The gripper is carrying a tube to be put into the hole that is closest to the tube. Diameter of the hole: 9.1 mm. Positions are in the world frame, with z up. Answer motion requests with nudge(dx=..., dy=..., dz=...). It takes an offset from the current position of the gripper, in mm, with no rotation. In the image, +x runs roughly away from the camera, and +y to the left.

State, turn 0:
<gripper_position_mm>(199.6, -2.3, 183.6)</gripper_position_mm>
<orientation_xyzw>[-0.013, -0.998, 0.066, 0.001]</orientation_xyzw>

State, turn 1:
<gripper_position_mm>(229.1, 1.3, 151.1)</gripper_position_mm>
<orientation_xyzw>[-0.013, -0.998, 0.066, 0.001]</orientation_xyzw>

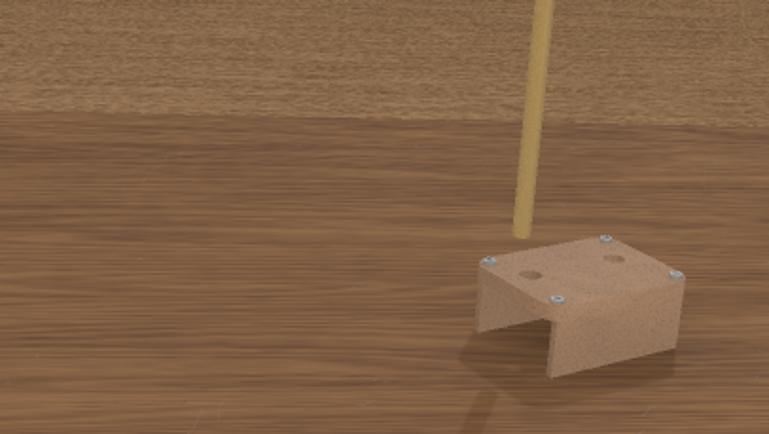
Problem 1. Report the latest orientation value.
[-0.013, -0.998, 0.066, 0.001]

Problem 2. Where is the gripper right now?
(229.1, 1.3, 151.1)

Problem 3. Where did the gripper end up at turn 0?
(199.6, -2.3, 183.6)
